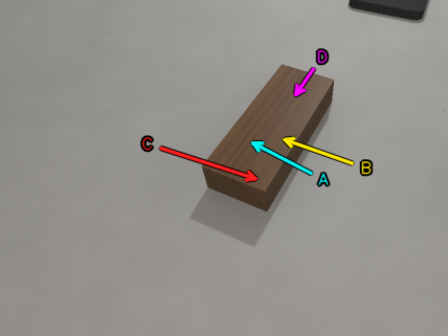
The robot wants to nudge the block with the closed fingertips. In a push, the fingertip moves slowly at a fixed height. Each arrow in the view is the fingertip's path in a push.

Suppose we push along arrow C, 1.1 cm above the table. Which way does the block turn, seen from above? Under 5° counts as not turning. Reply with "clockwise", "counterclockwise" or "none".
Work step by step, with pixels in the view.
The push goes from (161, 148) to (255, 178).
In the view, it goes mostly right.
The center of mass is at (275, 129).
The push's line passes below the center of mass.
Pushing right, below the center of mass, turns it counterclockwise.
Answer: counterclockwise
